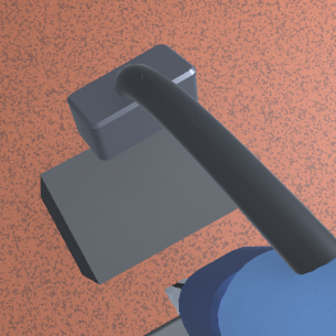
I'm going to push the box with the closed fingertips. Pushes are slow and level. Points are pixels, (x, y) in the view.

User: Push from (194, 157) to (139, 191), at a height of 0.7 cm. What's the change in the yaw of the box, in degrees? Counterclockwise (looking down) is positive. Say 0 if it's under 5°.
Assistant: 0

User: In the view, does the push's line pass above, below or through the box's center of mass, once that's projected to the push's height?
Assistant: Through it

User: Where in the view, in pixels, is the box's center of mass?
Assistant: (123, 200)

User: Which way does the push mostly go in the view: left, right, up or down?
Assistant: left
